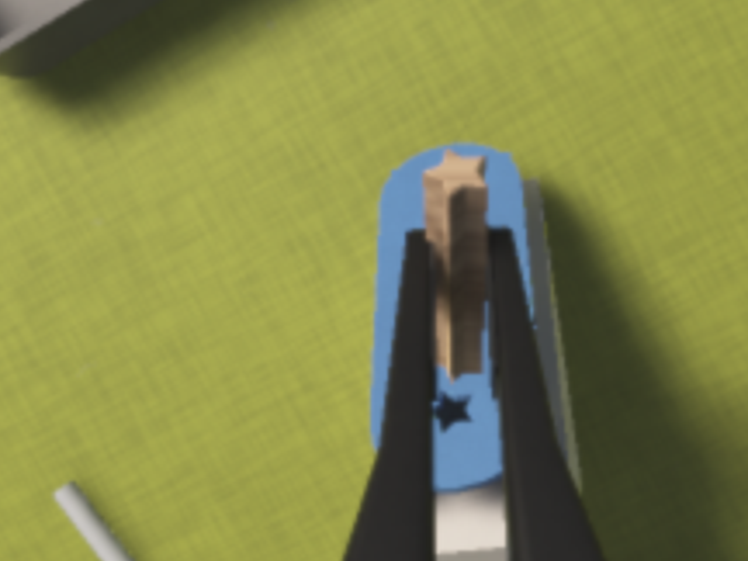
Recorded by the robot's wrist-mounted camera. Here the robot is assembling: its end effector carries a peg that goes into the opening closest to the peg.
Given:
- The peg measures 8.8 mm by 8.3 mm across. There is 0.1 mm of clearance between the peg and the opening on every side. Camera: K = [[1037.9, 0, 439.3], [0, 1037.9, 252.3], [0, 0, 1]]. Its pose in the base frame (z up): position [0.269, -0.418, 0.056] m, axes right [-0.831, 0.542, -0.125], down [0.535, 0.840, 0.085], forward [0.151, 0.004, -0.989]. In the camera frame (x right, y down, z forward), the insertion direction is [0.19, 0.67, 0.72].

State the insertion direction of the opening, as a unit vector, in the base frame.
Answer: [0.31, 0.67, -0.68]
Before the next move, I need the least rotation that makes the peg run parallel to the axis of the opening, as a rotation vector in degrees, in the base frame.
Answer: [7, 4, 7]
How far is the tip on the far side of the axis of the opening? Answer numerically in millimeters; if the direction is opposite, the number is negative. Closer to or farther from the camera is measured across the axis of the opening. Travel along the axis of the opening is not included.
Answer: -4.1
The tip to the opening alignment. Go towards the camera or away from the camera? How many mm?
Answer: away, 4.1 mm
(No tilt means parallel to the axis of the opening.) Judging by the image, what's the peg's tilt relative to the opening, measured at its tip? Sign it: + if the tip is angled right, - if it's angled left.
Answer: -9°
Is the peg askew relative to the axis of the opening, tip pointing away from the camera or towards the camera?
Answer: away
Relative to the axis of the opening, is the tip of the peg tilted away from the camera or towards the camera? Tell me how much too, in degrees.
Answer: away, 7°
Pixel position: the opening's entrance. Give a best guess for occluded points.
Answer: (450, 409)
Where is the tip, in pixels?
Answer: (459, 361)
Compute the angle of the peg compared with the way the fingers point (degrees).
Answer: 90°
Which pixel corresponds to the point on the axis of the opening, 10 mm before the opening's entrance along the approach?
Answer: (440, 376)
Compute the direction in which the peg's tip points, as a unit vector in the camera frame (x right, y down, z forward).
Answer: [0.02, 0.62, 0.79]
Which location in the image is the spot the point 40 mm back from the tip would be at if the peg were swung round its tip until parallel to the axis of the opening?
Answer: (406, 187)
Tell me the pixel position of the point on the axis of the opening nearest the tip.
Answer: (431, 350)
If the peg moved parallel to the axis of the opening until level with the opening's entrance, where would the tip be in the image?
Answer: (476, 421)
